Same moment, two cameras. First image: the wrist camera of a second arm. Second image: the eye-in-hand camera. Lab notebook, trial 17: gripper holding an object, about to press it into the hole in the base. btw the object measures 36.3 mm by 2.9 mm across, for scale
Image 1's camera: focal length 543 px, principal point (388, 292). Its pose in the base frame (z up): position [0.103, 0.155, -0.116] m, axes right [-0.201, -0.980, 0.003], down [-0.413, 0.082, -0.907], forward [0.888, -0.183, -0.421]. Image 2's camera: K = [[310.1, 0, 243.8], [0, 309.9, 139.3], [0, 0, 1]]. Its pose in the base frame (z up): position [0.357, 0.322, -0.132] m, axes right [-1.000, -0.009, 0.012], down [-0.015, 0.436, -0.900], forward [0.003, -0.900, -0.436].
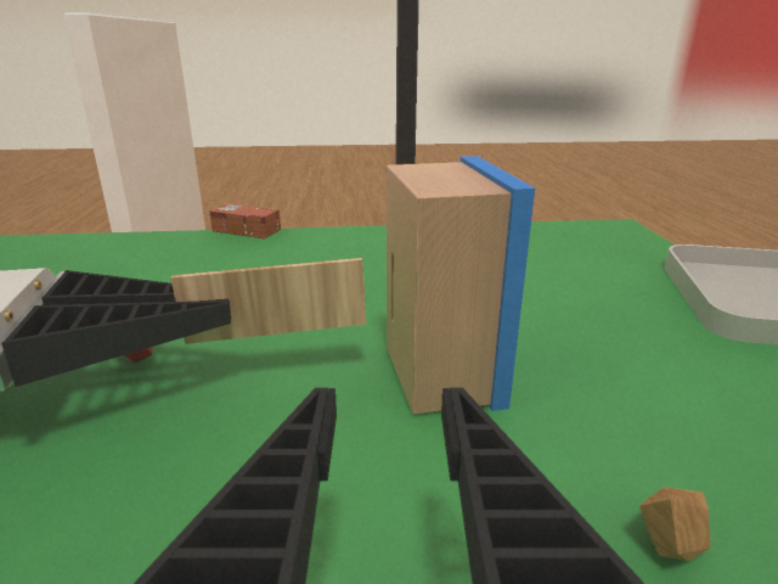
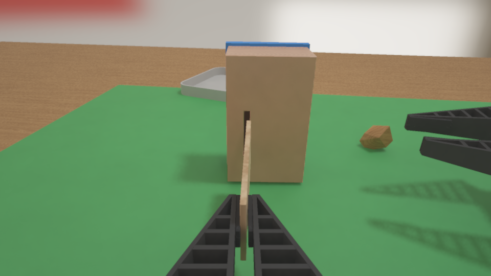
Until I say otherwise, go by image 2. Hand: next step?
Tilt the object's back end 2° toward the camera, pivoting on its tip. Move the object 1.5 mm left. Then slide it straight in.
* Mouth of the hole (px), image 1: (392, 287)
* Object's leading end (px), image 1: (364, 291)
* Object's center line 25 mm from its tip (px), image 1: (315, 296)
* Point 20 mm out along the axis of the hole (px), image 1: (354, 291)
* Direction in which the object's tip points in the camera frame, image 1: [0.99, -0.10, 0.14]
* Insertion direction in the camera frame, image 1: [0.98, -0.08, 0.18]
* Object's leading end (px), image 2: (248, 142)
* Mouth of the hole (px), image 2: (246, 134)
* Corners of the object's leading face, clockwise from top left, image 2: (246, 120), (250, 120), (250, 163), (246, 163)
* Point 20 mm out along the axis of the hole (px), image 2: (246, 145)
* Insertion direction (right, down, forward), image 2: [0.01, -0.44, 0.90]
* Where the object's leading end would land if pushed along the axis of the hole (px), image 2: (248, 134)
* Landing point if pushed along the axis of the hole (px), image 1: (392, 289)
